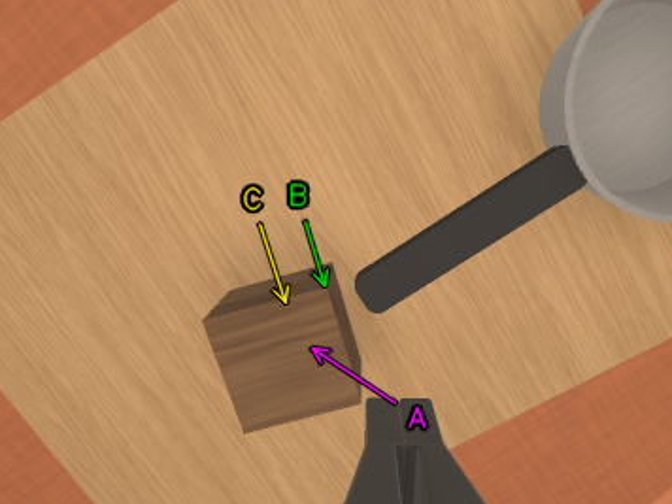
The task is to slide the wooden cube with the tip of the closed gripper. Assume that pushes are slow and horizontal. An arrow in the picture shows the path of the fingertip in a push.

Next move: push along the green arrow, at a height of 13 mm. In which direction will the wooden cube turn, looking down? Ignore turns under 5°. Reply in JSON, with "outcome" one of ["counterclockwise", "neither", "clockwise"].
{"outcome": "clockwise"}
